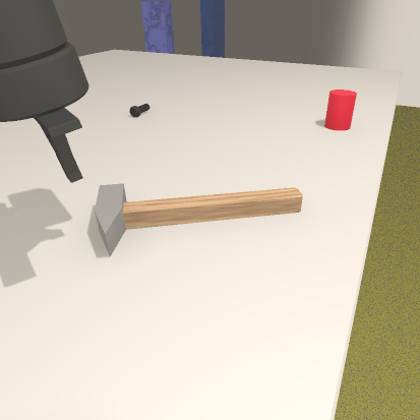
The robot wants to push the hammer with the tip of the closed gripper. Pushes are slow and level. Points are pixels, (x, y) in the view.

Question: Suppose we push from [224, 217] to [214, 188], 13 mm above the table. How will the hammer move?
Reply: It slides, and turns counterclockwise by about 25° (seen from above).
